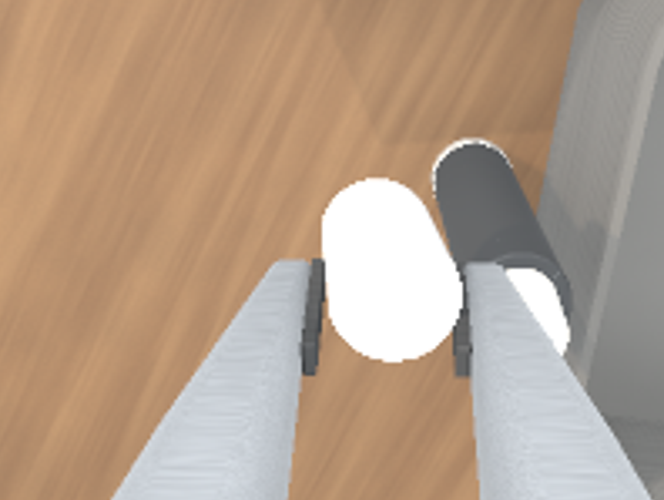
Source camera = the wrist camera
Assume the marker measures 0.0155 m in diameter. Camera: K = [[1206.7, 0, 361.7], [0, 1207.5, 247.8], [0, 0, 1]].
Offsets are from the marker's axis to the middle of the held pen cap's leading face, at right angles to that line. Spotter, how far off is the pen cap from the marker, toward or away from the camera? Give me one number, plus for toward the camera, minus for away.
+31.9 mm

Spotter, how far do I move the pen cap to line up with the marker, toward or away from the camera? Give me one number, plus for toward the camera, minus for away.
-31.9 mm

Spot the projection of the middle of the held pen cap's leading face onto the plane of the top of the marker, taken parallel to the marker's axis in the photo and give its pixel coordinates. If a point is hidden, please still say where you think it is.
[376, 231]

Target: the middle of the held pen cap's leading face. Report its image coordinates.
[376, 233]

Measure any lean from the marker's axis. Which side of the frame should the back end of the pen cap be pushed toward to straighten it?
Left

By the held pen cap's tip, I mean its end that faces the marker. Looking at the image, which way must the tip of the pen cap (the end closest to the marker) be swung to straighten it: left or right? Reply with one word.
right

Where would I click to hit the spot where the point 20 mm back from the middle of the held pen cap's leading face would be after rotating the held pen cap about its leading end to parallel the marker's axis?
[380, 273]

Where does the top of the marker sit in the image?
[541, 360]

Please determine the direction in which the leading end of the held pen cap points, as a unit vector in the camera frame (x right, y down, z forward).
[-0.06, -0.25, 0.97]

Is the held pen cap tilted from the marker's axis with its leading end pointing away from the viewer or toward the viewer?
Away
